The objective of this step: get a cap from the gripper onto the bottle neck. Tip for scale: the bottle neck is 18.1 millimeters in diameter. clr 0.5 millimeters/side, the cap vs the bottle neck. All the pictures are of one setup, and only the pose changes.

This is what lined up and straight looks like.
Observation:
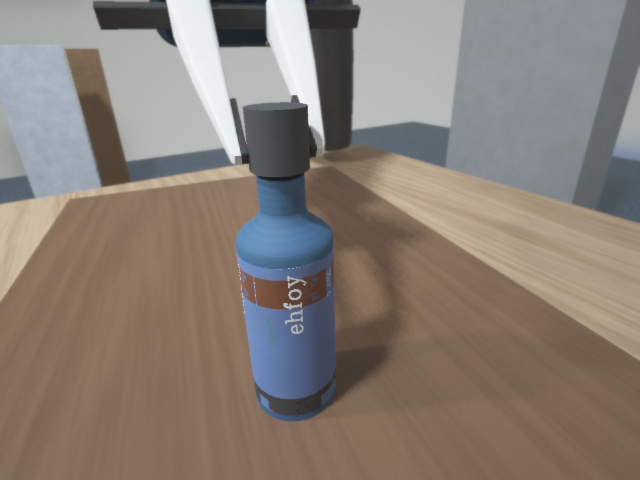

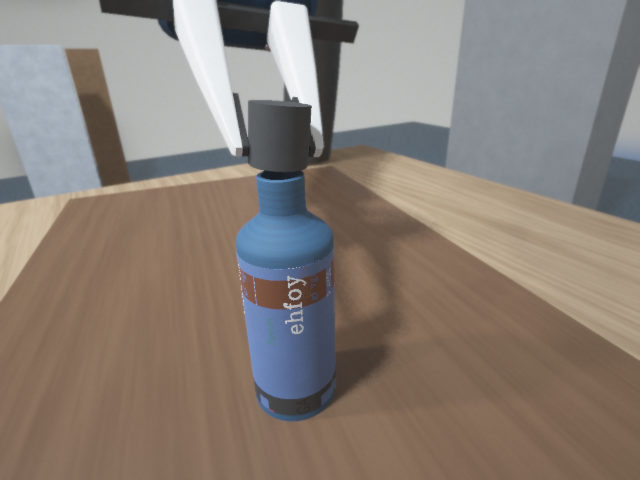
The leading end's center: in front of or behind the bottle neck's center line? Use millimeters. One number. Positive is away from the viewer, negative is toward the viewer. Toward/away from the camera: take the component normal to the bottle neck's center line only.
4

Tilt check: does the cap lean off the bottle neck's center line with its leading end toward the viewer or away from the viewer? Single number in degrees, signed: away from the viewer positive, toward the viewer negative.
-2
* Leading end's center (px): (278, 164)
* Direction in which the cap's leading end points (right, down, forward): [-0.08, 0.92, 0.38]

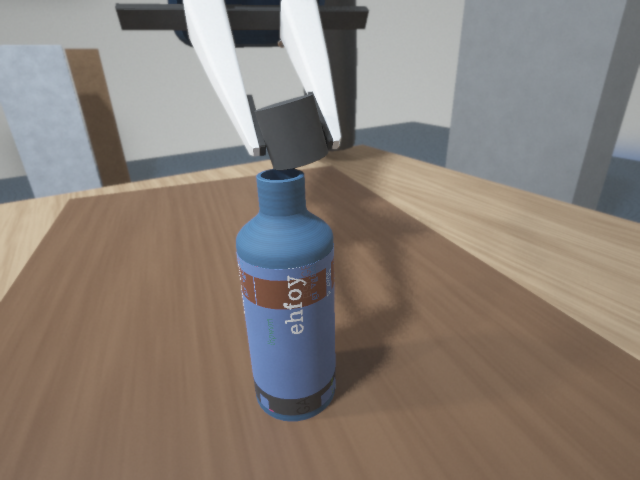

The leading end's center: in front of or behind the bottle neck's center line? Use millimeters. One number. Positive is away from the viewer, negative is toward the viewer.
8

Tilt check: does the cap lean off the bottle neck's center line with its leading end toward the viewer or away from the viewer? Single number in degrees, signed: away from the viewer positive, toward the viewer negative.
-3
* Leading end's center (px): (300, 160)
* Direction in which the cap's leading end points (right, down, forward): [0.26, 0.89, 0.38]
